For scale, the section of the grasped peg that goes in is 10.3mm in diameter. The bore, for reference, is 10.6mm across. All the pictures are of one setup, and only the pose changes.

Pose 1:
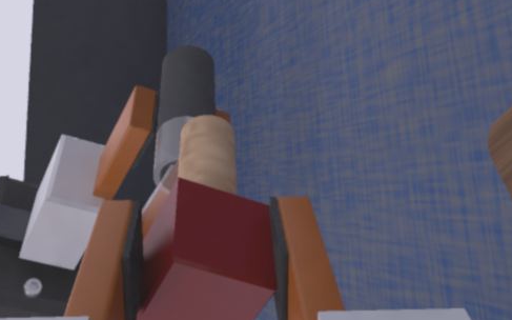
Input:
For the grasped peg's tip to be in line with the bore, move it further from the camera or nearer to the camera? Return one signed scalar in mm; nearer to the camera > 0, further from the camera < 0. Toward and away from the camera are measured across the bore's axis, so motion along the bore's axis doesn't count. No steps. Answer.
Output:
-12.9
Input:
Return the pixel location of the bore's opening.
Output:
(185, 177)
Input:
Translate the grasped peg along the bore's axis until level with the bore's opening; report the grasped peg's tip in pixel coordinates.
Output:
(207, 132)

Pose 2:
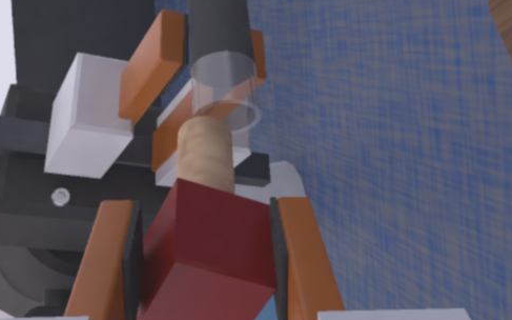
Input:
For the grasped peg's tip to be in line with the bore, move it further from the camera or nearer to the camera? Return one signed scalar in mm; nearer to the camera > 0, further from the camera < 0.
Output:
3.0
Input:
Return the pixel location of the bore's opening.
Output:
(227, 117)
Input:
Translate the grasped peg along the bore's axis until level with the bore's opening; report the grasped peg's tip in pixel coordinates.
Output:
(204, 127)

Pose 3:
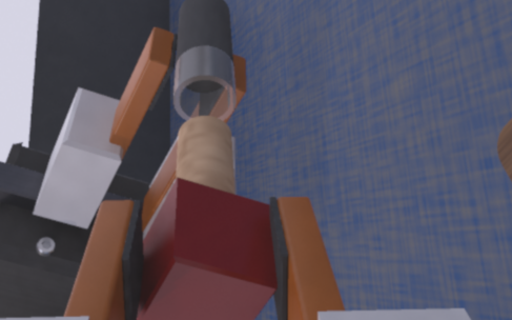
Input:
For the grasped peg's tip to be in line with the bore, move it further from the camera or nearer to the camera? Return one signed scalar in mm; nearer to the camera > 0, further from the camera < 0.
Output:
0.0
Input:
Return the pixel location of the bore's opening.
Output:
(204, 100)
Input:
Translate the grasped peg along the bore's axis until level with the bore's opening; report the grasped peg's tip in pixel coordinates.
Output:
(204, 100)

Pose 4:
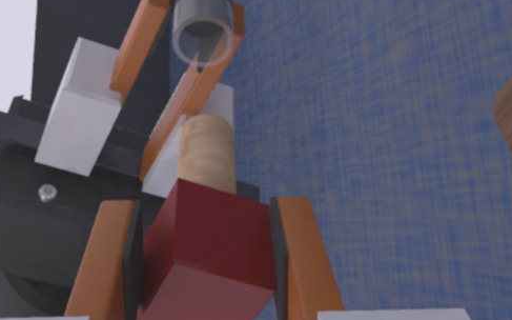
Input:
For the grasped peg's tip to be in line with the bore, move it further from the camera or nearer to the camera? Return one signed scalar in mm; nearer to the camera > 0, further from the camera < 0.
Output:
8.6
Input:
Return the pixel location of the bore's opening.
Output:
(203, 42)
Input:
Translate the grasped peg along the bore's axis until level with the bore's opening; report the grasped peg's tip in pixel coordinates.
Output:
(206, 74)

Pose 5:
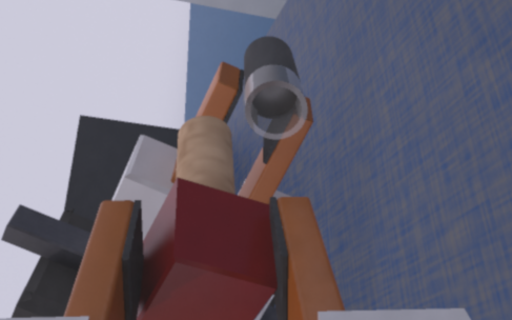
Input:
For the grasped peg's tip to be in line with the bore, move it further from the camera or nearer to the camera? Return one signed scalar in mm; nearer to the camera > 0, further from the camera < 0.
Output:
0.7
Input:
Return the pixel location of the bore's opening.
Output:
(276, 110)
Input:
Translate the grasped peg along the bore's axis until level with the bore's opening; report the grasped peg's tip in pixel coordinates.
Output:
(207, 113)

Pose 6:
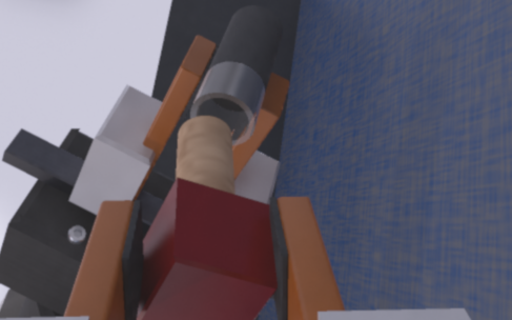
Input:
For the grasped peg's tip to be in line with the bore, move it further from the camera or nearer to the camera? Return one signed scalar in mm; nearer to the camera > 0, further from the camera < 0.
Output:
1.8
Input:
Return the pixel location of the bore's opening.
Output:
(222, 119)
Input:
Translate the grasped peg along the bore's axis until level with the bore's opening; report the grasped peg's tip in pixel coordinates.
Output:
(210, 122)

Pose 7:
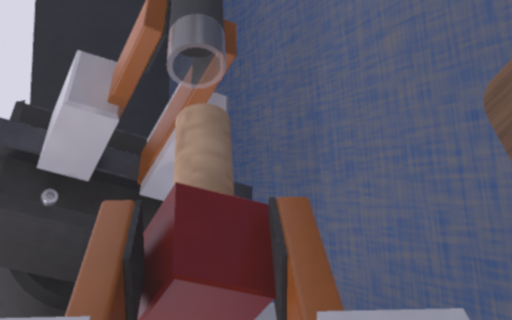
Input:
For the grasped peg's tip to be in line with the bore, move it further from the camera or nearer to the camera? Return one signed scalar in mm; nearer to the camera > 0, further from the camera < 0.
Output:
-3.9
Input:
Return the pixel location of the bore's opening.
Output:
(196, 66)
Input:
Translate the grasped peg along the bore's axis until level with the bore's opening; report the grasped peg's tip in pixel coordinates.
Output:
(202, 52)
